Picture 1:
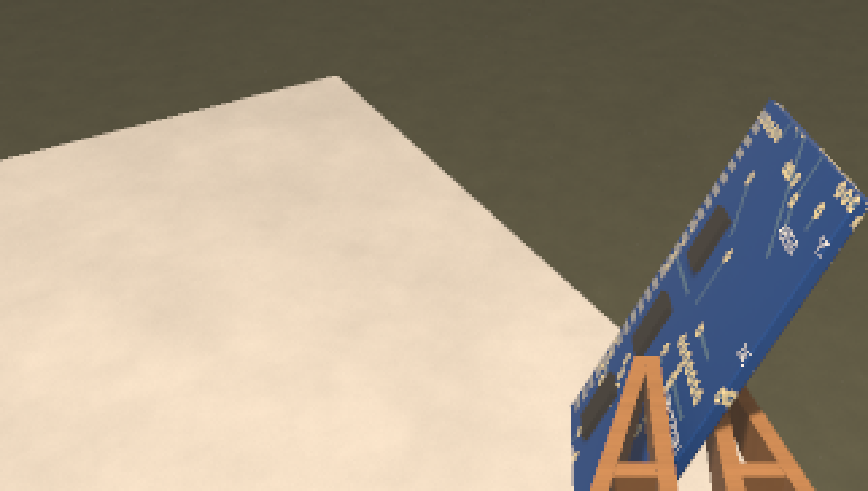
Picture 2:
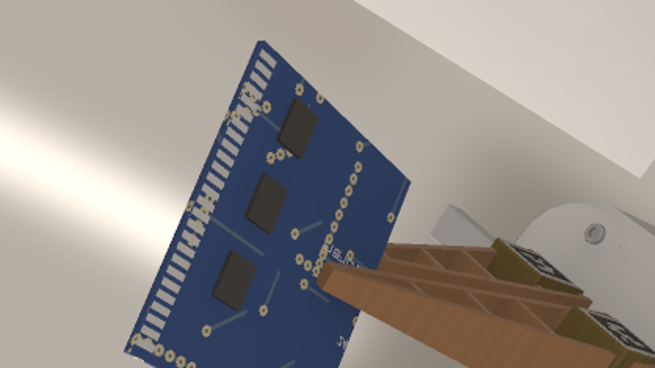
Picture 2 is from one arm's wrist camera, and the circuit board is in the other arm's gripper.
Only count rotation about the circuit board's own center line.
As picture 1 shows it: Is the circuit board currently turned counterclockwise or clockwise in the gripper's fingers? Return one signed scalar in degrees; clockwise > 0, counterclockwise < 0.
30
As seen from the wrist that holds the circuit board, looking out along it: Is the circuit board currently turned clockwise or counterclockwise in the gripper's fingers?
clockwise
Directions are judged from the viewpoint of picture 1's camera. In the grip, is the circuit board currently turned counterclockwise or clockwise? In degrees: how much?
clockwise, 30°
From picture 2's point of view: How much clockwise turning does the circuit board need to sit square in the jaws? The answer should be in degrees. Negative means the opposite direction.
30
